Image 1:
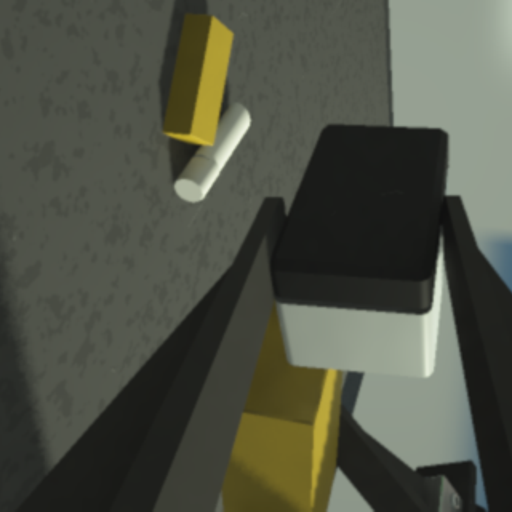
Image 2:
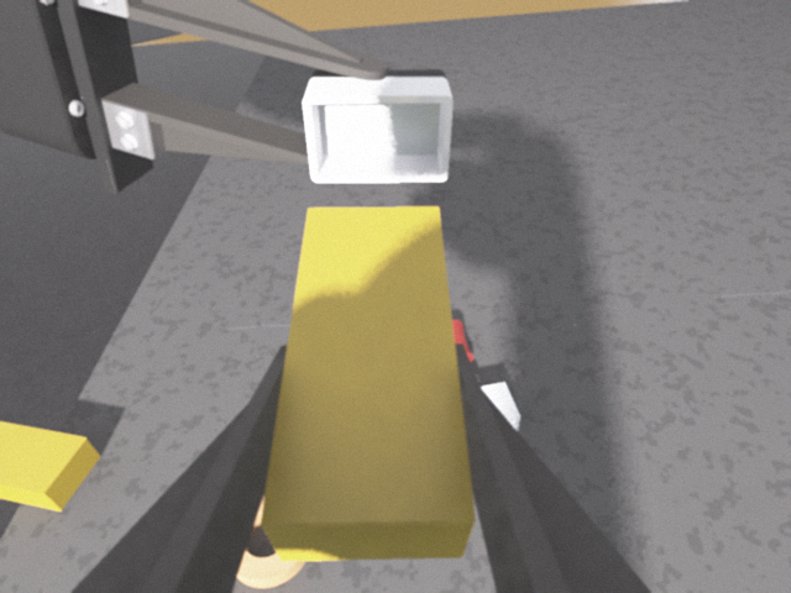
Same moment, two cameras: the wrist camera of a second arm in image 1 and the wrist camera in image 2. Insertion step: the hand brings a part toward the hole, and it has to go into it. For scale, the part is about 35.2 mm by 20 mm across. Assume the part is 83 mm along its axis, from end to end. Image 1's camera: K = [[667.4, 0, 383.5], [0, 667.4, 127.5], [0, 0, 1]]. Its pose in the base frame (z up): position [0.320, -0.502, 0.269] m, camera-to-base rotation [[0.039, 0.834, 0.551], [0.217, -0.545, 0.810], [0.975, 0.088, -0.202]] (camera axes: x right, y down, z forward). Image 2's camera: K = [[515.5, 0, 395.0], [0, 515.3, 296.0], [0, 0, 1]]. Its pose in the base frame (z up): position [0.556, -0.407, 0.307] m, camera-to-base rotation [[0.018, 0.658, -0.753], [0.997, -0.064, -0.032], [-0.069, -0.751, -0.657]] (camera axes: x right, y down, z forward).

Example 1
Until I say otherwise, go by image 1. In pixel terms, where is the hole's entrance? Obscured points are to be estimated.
[376, 282]

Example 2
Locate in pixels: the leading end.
[287, 339]

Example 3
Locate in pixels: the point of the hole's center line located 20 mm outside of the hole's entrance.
[381, 349]

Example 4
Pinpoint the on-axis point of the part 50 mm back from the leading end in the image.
[287, 466]

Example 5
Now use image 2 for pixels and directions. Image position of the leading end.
[374, 234]

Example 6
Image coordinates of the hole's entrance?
[379, 141]

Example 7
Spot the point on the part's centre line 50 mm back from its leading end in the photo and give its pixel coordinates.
[372, 385]

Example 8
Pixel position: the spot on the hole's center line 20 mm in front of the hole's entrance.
[378, 174]

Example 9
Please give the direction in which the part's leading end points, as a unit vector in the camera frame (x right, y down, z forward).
[-0.02, -0.74, 0.67]

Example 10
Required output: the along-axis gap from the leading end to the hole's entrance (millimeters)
17.6 mm

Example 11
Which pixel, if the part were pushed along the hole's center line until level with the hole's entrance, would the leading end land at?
[375, 202]

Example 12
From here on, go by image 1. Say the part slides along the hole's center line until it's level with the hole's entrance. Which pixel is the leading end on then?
[275, 280]

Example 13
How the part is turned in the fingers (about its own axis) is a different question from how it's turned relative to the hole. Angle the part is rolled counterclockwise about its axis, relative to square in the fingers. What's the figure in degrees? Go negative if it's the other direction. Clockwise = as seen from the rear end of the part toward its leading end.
0.0

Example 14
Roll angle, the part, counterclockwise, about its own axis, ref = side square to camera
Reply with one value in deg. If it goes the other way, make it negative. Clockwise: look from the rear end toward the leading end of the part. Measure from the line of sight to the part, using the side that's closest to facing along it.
15.3

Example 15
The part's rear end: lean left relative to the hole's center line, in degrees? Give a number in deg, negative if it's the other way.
7.3

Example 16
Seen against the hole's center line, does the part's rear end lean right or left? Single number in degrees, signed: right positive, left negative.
-7.3

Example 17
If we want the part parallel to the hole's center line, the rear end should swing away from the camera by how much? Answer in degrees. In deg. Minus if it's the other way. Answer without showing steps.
-2.5

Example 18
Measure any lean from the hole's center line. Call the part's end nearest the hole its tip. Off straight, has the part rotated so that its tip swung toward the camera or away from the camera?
Toward the camera

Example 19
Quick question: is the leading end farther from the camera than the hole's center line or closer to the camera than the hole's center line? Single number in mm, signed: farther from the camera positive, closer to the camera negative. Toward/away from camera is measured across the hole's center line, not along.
4.9

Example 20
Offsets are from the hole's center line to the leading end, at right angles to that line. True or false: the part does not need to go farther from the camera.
True

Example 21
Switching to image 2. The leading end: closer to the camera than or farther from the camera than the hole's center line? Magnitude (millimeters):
farther, 19.9 mm

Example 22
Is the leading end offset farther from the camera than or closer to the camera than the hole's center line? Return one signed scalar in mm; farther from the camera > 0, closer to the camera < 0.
19.9
